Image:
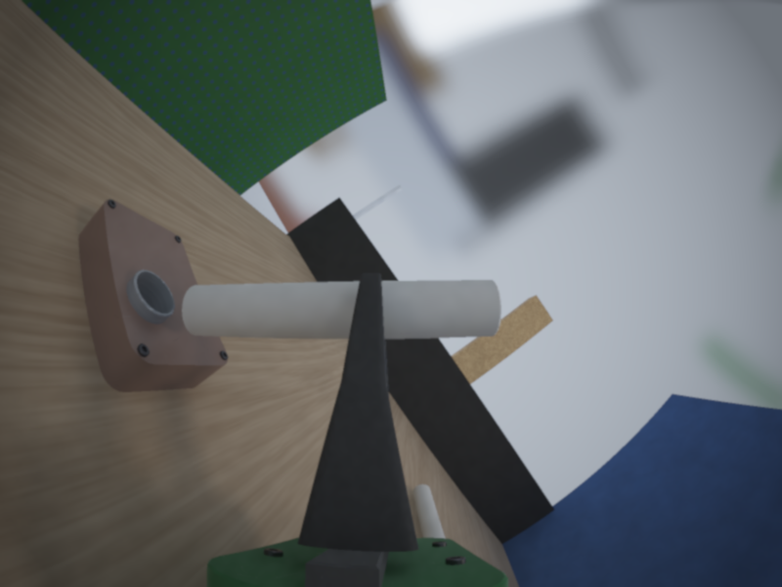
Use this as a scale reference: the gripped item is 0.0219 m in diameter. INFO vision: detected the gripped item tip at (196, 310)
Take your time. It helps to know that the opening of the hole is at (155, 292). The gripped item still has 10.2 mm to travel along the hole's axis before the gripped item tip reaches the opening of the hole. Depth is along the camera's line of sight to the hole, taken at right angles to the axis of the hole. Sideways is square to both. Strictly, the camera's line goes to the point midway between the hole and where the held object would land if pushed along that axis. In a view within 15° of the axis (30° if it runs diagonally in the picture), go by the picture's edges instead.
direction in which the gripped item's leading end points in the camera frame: [-1.00, 0.01, 0.02]
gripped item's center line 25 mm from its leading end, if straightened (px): (236, 277)
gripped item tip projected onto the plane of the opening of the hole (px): (182, 322)
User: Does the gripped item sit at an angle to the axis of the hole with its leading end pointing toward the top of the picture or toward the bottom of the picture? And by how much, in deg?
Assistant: 30 deg up
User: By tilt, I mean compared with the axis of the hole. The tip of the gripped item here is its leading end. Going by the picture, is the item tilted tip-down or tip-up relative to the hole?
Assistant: tip-up
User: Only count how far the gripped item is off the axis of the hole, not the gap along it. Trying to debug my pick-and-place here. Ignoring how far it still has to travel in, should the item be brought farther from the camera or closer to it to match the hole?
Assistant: Closer
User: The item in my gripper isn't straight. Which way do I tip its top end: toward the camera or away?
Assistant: Away from the camera.
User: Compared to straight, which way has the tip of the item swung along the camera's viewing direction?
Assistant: Away from the camera
